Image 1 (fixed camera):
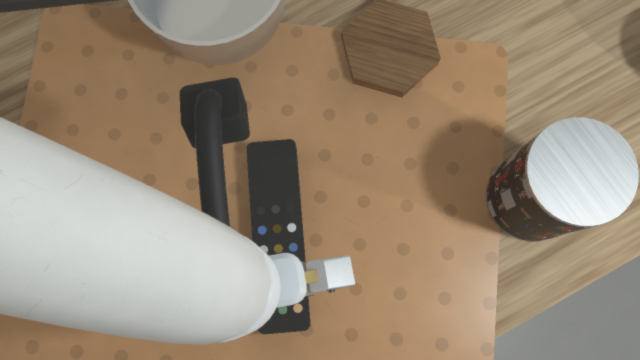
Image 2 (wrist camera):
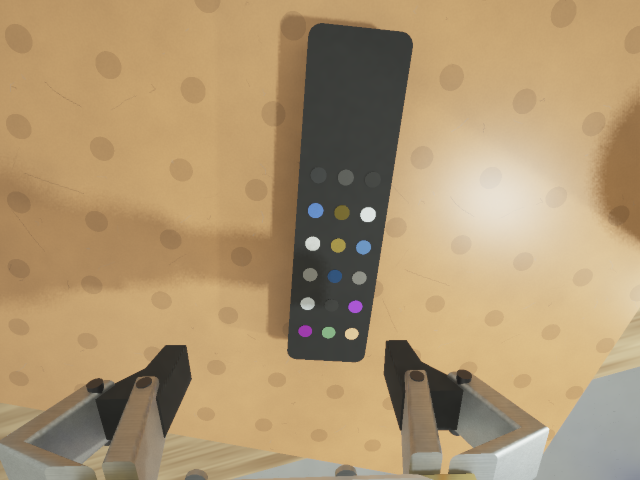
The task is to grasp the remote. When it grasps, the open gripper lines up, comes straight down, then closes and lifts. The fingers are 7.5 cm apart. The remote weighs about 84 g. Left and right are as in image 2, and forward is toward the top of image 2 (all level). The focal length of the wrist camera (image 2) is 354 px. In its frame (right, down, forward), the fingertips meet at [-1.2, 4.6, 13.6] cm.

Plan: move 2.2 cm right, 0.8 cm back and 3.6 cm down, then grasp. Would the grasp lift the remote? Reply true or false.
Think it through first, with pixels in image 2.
Open fingertips: [261, 326] and [413, 323]
Their height above the table: 2.3 cm
Way in: clear.
Between the pads: nothing. They close 0.6 cm short of it.
Answer: false
